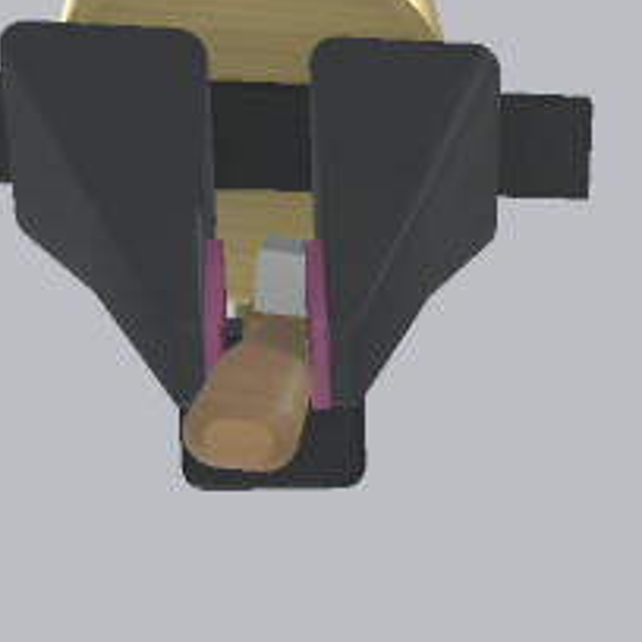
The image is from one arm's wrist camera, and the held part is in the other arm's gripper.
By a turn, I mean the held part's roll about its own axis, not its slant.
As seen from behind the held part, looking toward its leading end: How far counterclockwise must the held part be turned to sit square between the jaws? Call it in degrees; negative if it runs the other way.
-6
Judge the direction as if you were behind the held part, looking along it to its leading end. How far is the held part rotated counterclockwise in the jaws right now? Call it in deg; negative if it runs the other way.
6
